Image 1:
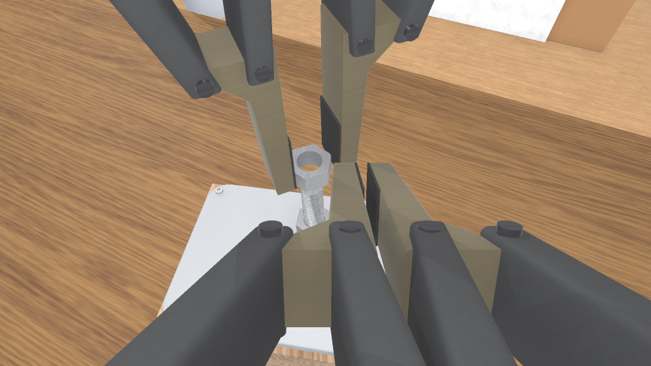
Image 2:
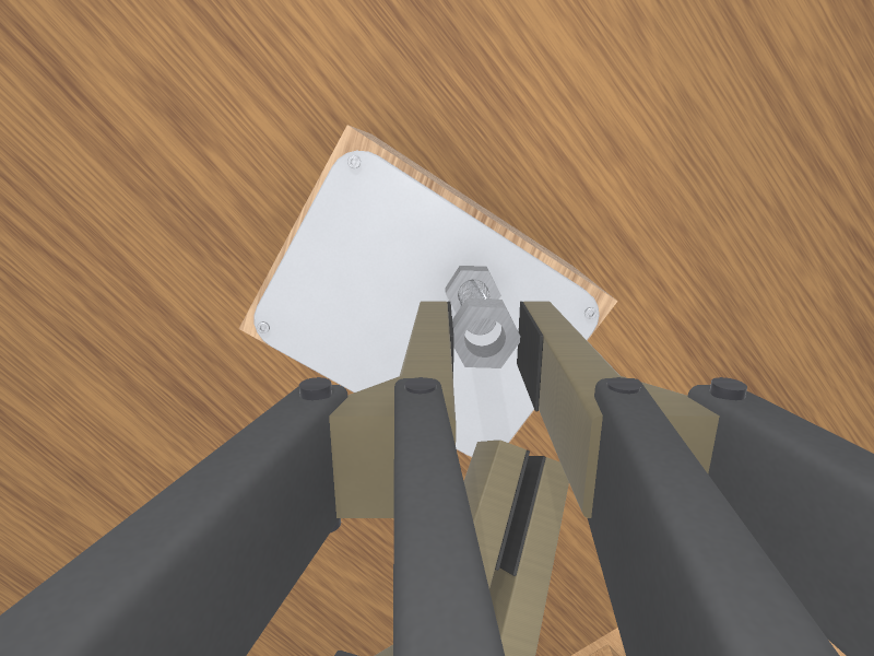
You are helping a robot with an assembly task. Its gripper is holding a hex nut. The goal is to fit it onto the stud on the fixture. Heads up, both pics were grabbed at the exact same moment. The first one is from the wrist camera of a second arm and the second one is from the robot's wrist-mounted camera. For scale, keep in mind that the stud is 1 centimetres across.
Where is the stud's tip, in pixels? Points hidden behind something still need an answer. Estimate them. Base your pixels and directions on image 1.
[311, 185]

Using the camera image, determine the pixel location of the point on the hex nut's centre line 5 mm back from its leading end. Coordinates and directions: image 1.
[309, 166]

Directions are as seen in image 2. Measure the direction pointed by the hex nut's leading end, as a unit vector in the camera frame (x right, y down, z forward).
[0.00, -0.31, 0.95]

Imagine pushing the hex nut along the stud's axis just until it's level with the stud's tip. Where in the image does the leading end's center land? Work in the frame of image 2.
[479, 319]

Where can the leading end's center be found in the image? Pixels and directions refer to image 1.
[310, 174]

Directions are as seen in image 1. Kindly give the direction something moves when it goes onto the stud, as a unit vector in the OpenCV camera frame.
[0.02, 0.60, 0.80]

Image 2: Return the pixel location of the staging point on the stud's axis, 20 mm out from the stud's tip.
[486, 343]

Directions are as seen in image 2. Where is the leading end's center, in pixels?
[482, 327]

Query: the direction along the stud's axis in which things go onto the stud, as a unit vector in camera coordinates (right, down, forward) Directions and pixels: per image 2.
[0.00, -0.31, 0.95]

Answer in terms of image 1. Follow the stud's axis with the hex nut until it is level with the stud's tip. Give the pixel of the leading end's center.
[311, 185]

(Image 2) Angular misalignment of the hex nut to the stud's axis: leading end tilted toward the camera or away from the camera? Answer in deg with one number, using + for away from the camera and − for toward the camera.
0.1

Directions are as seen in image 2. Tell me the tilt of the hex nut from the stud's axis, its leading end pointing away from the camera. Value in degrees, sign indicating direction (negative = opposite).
0.1

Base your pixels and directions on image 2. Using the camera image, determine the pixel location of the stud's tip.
[480, 319]
